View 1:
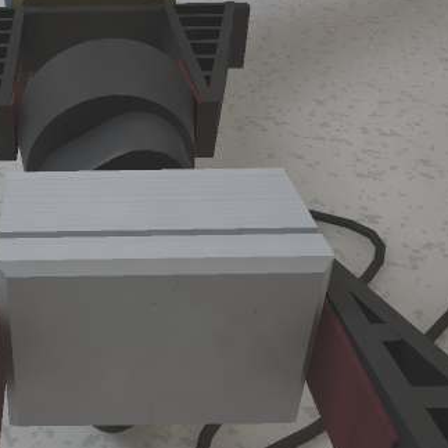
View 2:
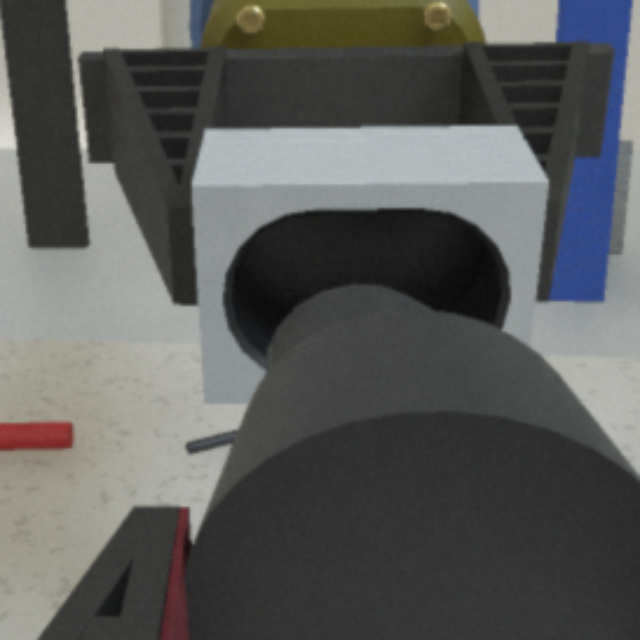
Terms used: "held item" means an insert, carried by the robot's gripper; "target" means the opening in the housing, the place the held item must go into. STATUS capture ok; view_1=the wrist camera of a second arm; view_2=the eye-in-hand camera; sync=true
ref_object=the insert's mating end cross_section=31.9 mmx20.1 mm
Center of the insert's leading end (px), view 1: (114, 210)
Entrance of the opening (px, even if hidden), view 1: (141, 250)
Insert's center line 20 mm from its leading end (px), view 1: (108, 160)
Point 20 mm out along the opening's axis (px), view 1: (130, 188)
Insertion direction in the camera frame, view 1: [0.00, 0.52, -0.85]
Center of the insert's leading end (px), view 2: (402, 387)
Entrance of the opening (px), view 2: (366, 299)
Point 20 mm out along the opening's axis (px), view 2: (375, 377)
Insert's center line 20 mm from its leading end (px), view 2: (418, 488)
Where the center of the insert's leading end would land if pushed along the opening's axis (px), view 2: (391, 320)
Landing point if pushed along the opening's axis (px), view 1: (121, 264)
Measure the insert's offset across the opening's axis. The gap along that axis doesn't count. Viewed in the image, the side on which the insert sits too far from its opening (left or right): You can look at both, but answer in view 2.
Right
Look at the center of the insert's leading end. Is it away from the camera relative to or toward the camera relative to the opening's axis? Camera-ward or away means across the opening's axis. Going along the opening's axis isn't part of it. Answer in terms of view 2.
Away
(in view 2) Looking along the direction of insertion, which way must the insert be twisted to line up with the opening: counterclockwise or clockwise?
counterclockwise
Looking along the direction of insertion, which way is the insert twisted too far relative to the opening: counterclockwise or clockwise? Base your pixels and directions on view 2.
clockwise
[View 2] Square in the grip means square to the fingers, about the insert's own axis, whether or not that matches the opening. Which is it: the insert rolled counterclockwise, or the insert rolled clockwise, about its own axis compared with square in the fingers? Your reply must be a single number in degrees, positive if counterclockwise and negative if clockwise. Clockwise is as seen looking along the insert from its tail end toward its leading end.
-31
